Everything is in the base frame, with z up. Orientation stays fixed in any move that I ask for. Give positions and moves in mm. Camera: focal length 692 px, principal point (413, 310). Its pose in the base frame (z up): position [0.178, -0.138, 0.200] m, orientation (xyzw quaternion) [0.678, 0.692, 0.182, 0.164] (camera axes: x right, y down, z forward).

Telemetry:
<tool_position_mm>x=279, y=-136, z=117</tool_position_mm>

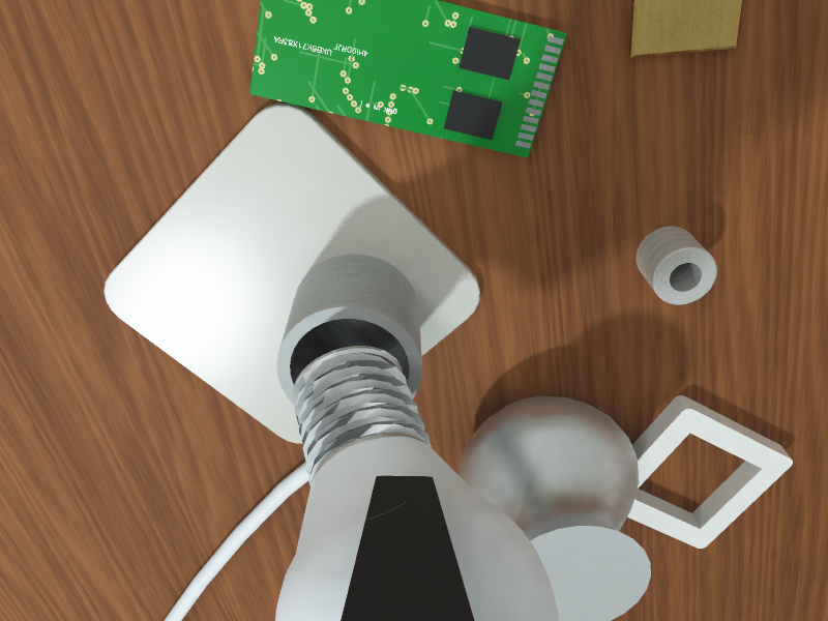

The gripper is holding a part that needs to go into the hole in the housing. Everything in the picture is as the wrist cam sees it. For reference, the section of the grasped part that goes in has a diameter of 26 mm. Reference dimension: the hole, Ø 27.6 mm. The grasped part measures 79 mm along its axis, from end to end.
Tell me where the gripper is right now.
x=279, y=-136, z=117

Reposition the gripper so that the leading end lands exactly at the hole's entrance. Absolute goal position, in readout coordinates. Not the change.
x=279, y=-136, z=112
